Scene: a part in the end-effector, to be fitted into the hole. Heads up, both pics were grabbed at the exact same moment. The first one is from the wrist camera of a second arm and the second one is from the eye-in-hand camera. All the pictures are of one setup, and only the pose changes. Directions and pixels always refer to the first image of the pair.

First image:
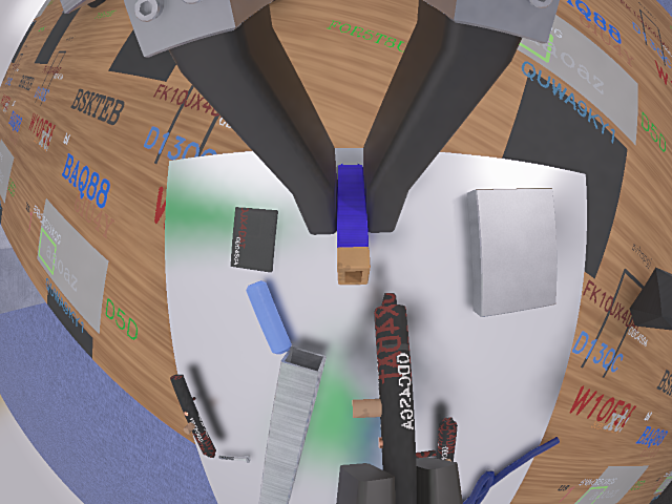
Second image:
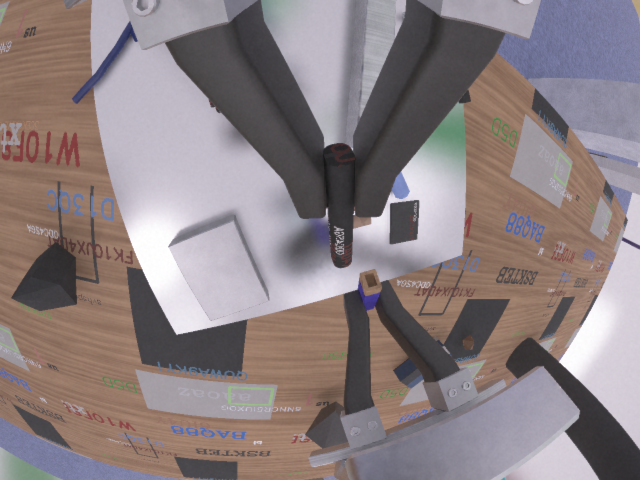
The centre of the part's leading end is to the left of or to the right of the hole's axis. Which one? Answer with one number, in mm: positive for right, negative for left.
9

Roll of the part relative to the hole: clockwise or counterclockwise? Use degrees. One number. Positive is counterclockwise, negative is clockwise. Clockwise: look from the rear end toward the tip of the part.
1

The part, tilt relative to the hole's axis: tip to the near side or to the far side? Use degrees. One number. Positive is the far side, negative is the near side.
0

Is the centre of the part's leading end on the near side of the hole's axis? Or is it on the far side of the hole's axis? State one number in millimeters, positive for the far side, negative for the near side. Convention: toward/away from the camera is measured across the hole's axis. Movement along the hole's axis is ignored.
14

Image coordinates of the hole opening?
(353, 277)

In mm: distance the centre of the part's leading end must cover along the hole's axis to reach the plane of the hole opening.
0 mm

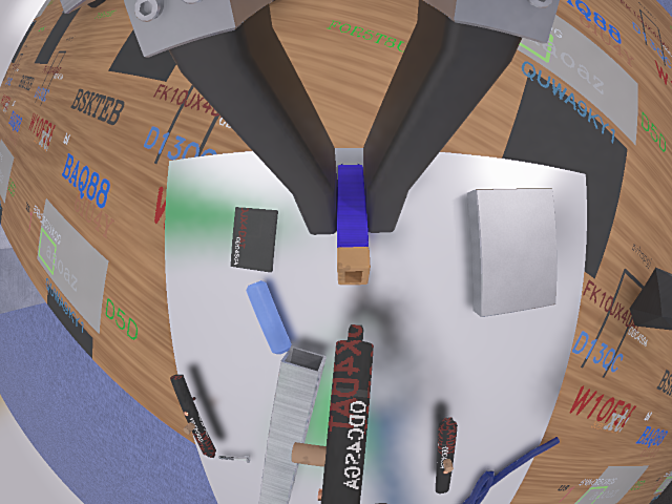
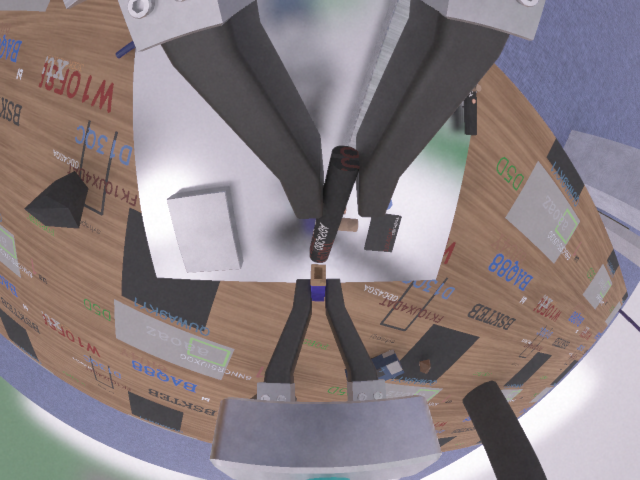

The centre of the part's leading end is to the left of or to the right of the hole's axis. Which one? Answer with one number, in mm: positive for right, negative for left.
0

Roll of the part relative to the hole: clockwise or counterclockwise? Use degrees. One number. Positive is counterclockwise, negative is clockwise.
0

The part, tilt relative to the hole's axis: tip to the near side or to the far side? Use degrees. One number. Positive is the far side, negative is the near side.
2

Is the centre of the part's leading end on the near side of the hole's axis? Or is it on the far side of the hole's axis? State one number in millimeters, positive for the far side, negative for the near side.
4

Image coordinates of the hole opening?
(353, 277)

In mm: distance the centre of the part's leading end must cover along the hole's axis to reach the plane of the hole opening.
12 mm

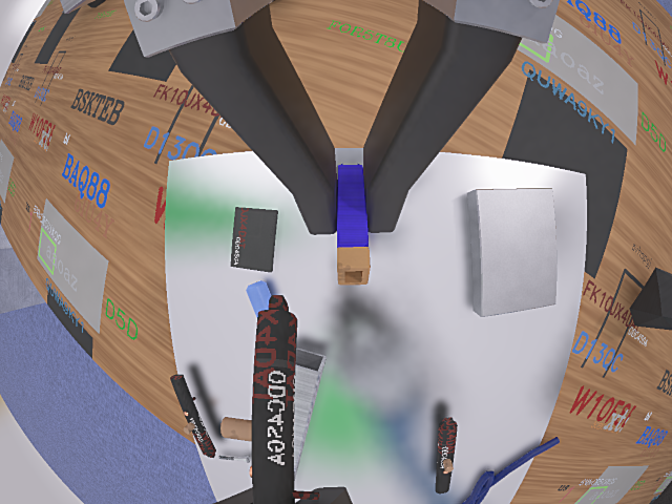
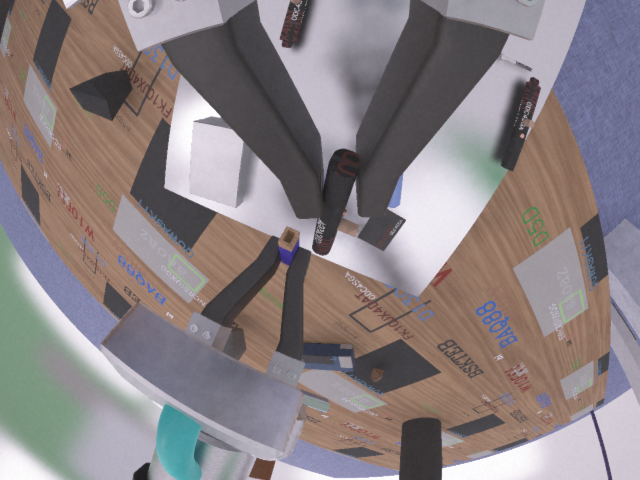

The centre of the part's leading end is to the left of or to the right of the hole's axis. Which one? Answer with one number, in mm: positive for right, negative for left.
-18

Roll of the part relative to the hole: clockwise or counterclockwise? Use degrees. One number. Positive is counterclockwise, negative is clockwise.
1

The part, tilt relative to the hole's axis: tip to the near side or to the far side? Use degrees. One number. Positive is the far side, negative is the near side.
0

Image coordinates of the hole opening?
(353, 277)

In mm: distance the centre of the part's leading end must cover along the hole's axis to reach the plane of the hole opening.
6 mm
